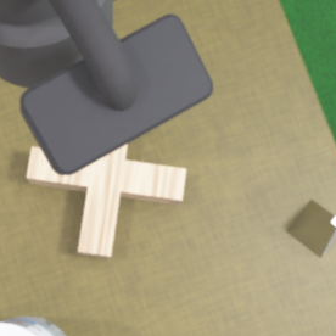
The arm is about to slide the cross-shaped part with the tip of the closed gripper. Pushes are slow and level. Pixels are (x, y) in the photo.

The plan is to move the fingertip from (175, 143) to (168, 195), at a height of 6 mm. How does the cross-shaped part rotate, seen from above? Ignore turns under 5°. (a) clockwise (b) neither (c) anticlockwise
a
